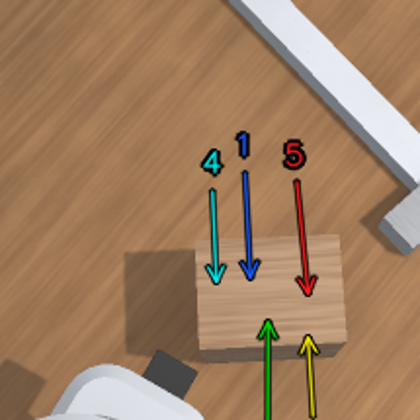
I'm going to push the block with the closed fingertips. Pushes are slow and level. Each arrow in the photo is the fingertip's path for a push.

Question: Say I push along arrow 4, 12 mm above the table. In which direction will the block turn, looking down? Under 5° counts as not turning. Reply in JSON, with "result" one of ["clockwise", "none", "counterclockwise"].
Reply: {"result": "counterclockwise"}

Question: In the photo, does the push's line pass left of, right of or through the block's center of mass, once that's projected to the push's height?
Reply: Left of it

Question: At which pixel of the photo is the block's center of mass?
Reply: (268, 302)

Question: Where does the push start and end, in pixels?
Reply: From (212, 190) to (216, 282)
